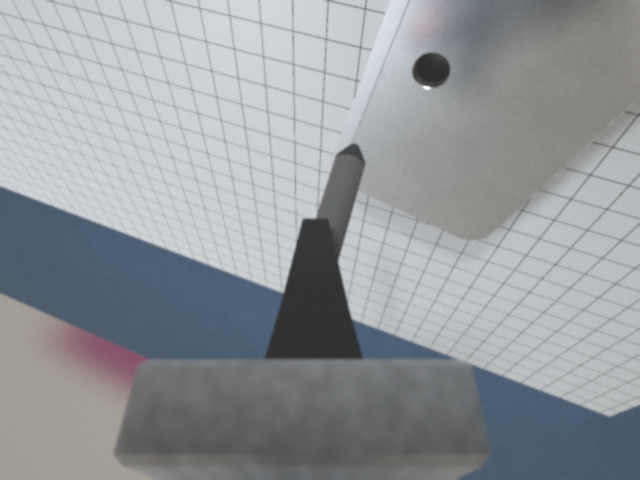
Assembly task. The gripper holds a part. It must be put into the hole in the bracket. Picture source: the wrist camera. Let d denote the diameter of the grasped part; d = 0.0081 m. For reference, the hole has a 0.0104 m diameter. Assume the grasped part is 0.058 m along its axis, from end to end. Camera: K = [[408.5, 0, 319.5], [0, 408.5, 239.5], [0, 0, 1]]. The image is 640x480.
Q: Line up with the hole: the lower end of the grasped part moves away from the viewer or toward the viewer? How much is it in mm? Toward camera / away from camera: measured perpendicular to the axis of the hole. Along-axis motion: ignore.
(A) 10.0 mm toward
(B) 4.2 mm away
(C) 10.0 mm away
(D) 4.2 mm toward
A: A

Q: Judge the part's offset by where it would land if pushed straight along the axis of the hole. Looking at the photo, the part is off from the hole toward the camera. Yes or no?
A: No

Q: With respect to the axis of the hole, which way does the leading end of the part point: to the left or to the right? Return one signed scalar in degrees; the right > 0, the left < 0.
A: -8

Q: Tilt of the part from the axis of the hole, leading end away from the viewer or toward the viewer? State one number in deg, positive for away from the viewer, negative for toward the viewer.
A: -9

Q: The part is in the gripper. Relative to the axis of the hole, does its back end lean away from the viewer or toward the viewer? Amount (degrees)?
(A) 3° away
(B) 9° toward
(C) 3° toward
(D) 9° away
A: D

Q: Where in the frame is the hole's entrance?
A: (431, 71)

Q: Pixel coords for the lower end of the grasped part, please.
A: (354, 146)

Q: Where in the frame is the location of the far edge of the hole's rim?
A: (423, 86)

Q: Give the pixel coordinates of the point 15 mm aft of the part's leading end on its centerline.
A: (340, 192)

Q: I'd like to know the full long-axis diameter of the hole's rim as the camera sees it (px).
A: 37 px

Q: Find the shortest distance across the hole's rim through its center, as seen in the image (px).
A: 35 px

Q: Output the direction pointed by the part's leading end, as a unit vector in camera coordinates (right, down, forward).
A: [0.27, -0.86, 0.43]

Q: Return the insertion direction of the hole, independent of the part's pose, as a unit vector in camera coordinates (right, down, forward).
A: [0.37, -0.74, 0.56]

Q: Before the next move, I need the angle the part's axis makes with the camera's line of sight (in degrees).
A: 51°

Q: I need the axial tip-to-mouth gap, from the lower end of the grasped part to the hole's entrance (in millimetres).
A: 30.5 mm

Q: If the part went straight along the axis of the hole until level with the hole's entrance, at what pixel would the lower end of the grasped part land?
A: (386, 85)

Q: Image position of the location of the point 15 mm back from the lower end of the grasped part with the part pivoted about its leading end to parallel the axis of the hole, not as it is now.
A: (334, 184)
